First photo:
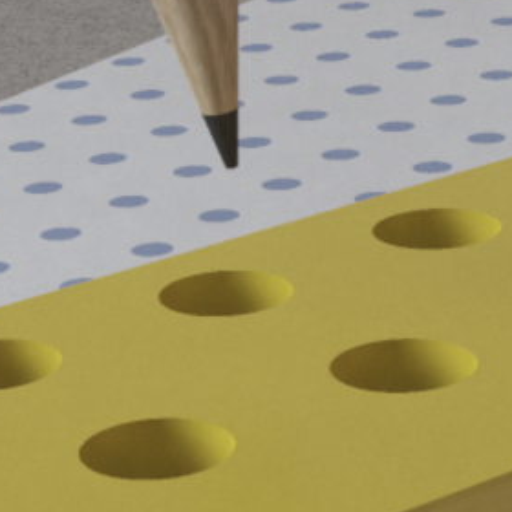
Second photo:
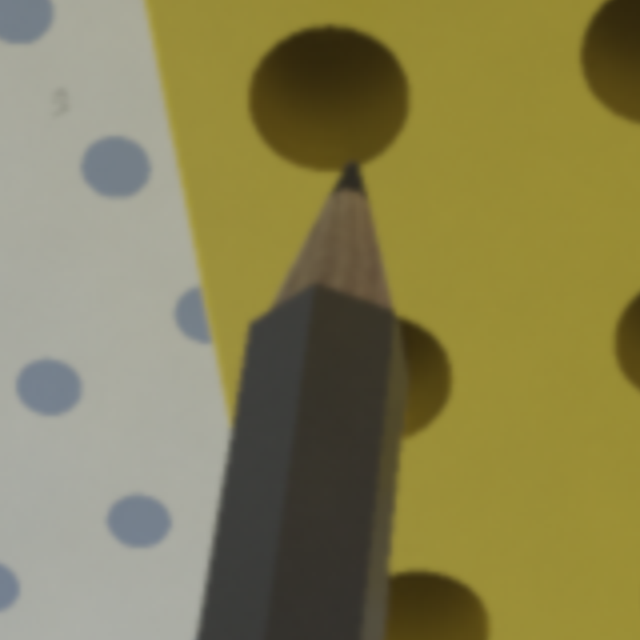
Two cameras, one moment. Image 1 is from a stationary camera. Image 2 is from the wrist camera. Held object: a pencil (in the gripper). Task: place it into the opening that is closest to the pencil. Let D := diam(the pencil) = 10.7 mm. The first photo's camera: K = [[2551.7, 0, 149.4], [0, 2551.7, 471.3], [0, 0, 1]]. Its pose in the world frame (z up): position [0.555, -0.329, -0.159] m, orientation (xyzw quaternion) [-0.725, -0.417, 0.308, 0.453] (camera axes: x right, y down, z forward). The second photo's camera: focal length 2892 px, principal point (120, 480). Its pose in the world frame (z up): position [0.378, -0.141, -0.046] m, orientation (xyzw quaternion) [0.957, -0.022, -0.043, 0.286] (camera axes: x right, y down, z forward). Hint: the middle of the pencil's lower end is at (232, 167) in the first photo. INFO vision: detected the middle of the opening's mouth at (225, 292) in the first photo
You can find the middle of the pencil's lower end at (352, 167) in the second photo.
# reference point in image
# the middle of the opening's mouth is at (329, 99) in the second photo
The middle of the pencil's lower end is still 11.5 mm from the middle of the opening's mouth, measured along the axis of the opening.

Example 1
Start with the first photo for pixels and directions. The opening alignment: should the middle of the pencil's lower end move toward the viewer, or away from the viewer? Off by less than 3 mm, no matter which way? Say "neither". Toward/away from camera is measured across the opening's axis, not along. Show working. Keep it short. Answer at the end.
The first photo: leading end at (232, 167), opening at (225, 292)
The second photo: leading end at (352, 167), opening at (329, 99)
Let g be the gap along the axis, d the offset away from the first photo's camera, and s the offset to the right in the first photo
s ≈ 1.2 mm
In the first photo it looks 10.4 mm out along the axis: 0.94 g + 0.34 d = 10.4
In the second photo it looks 1.7 mm across the axis (right is positive): -0.9 d + 0.43 s = 1.7
Solving: g = 11.5 mm, d = -1.3 mm
So: neither
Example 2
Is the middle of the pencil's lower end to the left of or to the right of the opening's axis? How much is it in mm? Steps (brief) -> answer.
Leading end at (232, 167), opening at (225, 292)
Gap along the axis ≈ 11.5 mm
Pushed straight in, it lands at (239, 297)
Its miss has a component of 14.0 px to the right
Scale that way ≈ 11.75 px/mm
Offset = 14.0 / 11.75 = 1.2 mm
So: right, 1.2 mm
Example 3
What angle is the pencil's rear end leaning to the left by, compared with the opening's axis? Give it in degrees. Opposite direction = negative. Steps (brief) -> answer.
Leading end at (232, 167)
10 mm back along its center line: (207, 51)
If it were straight, that would be at (225, 49)
The difference has a component of 17.2 px to the left
At about 12.26 px/mm, that's 17.2 / 12.26 = 1.4 mm
Its rear end leans asin(1.4 / 10) = 8° that way, so its leading end points to the right
So: 8
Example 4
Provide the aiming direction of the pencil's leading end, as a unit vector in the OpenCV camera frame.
[0.21, 0.90, 0.38]
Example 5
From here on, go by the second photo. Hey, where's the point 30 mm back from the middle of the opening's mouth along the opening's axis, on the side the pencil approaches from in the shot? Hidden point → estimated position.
(324, 311)
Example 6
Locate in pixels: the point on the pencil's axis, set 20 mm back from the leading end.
(328, 348)
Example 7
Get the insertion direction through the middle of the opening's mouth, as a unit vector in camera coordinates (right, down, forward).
[0.07, -0.55, 0.83]
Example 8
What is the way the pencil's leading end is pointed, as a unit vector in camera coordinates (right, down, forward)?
[0.13, -0.64, 0.75]
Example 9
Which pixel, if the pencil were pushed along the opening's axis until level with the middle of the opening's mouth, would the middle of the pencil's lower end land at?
(353, 93)
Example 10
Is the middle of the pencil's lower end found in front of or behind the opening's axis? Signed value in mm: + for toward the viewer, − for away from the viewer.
0.5
